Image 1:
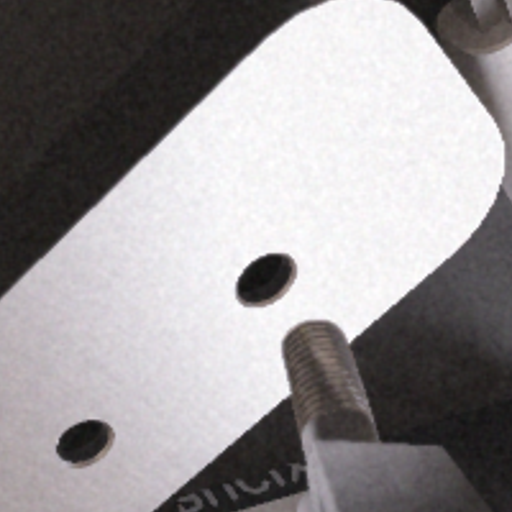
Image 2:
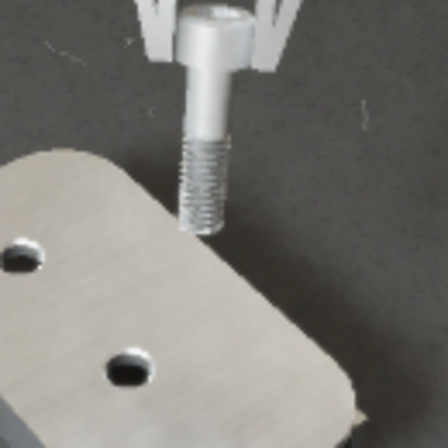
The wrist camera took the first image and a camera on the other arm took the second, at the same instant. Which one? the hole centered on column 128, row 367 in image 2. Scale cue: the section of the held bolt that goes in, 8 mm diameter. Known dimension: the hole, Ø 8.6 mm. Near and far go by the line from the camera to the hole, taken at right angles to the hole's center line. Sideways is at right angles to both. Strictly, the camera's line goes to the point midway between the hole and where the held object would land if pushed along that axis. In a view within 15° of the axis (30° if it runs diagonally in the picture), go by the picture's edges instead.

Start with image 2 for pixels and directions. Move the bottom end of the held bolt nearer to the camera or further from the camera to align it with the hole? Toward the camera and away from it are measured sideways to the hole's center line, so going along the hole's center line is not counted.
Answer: nearer
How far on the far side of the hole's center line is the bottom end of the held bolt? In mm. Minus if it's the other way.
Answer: 8.7
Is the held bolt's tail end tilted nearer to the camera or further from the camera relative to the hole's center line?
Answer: further
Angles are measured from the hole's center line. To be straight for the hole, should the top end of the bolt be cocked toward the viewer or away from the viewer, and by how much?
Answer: Toward the viewer, 20°
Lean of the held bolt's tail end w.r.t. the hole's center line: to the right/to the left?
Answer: right
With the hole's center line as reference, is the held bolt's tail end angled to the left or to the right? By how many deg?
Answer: 3 deg right
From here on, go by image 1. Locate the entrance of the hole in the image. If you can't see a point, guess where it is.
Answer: (266, 280)
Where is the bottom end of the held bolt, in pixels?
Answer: (312, 342)
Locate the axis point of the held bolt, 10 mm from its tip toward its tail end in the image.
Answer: (328, 397)
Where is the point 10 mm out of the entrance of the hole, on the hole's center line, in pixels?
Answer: (301, 321)
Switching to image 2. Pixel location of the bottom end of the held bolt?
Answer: (200, 225)
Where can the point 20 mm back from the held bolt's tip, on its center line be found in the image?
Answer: (209, 108)
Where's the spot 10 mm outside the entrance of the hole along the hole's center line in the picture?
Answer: (127, 330)
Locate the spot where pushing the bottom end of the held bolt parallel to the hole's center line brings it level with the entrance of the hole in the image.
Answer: (195, 334)
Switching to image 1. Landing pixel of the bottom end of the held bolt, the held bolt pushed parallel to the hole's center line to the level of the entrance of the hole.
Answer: (212, 225)
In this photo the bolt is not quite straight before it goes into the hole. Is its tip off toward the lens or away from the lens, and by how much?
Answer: Away from the lens, 13°
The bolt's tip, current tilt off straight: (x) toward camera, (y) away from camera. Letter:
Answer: y
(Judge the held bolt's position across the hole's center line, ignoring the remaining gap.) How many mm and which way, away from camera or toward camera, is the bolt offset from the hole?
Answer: 15.0 mm toward the camera.
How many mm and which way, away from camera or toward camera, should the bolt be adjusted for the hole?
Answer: 15.0 mm away from the camera.
